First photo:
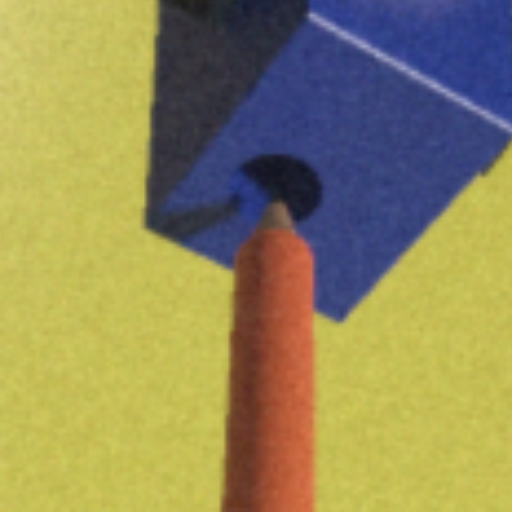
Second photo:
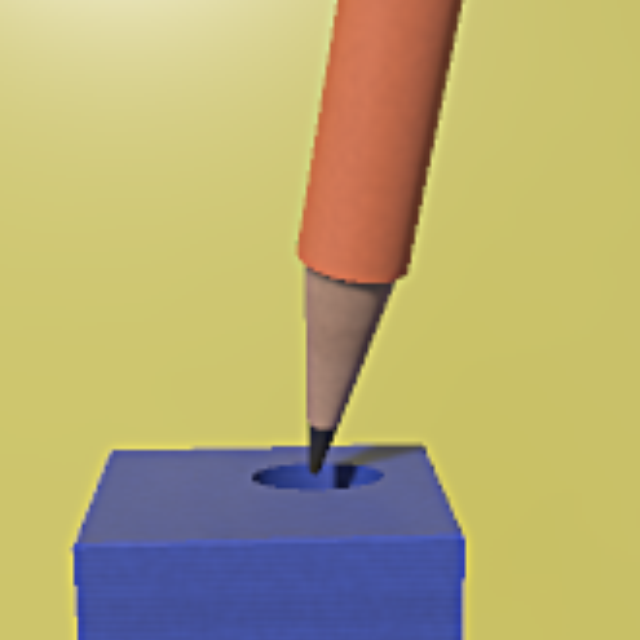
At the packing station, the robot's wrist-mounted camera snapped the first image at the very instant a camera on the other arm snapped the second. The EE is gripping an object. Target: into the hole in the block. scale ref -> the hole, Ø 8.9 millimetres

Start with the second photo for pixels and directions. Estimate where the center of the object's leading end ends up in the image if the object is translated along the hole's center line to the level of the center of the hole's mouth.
(314, 475)
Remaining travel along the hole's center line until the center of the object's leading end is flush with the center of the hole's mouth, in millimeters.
0.2 mm
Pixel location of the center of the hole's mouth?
(317, 476)
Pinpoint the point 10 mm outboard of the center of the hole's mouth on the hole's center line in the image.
(316, 322)
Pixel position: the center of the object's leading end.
(314, 472)
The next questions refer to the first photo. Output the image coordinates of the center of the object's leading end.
(275, 196)
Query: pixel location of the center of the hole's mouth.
(275, 191)
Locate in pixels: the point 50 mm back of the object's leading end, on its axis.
(269, 476)
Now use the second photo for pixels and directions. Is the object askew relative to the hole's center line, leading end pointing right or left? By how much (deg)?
Left, 10°
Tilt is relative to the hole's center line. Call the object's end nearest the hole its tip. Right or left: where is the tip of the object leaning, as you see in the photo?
left
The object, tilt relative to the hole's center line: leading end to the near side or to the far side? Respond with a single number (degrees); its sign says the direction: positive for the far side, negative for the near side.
16
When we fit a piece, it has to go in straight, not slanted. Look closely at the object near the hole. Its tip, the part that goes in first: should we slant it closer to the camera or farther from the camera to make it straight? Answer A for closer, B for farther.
A
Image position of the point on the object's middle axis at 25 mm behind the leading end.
(383, 91)
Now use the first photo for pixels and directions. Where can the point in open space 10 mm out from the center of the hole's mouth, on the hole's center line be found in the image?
(273, 269)
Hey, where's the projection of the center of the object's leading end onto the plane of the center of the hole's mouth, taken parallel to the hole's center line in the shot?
(275, 194)
